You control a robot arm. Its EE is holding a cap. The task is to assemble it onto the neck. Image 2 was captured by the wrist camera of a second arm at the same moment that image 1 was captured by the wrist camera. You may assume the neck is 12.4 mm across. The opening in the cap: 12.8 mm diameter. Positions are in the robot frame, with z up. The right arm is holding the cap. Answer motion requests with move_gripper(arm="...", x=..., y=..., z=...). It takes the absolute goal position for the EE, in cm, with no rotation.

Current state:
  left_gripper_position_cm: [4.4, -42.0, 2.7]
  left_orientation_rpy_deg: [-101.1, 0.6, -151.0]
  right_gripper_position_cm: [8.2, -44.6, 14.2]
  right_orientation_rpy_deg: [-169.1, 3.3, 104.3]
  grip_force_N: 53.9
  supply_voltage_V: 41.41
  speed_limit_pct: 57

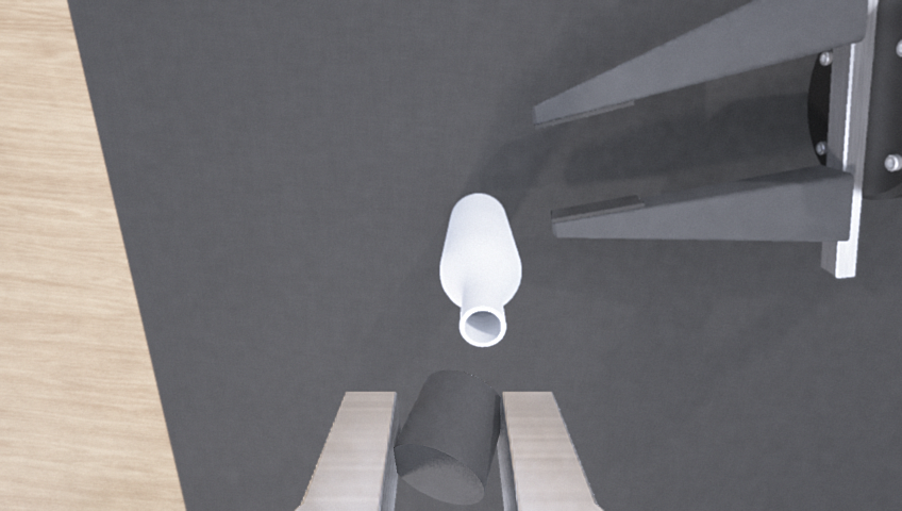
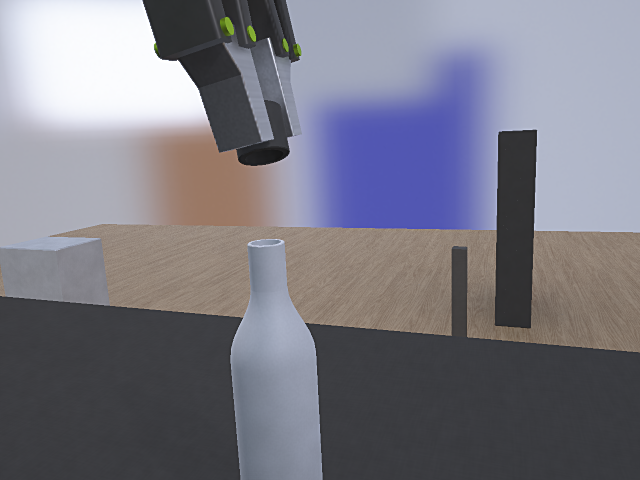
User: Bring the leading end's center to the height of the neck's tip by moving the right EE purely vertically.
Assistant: move_gripper(arm="right", x=8.2, y=-44.6, z=11.4)
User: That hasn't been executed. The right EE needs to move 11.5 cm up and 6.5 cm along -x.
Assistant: move_gripper(arm="right", x=1.7, y=-44.6, z=25.7)
